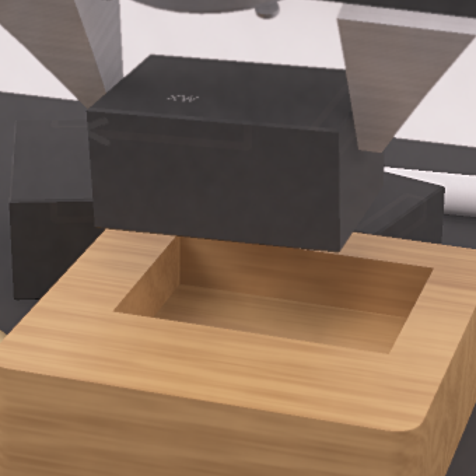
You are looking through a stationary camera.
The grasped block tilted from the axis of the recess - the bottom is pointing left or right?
Right
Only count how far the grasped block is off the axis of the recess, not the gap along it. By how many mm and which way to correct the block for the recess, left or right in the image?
8.6 mm right
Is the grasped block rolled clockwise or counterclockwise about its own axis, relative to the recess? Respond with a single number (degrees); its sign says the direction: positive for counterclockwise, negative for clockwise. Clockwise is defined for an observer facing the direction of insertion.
0
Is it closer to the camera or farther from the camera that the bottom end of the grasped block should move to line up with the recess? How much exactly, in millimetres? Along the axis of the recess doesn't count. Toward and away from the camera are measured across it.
Closer, 5.9 mm
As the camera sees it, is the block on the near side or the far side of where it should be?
the far side
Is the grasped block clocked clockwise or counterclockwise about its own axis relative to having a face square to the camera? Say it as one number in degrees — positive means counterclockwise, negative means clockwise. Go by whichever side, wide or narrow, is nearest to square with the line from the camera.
-19
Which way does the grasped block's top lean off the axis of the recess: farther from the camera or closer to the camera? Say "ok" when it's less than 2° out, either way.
ok
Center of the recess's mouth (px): [277, 289]
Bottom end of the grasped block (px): [242, 207]
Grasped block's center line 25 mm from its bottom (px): [239, 106]
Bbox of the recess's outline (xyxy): [112, 231, 434, 354]
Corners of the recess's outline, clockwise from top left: [179, 231], [434, 268], [388, 354], [112, 311]
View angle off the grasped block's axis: 67°
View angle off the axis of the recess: 64°
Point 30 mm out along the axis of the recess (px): [280, 170]
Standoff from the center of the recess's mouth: 18.1 mm
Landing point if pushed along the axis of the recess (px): [241, 277]
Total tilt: 3°
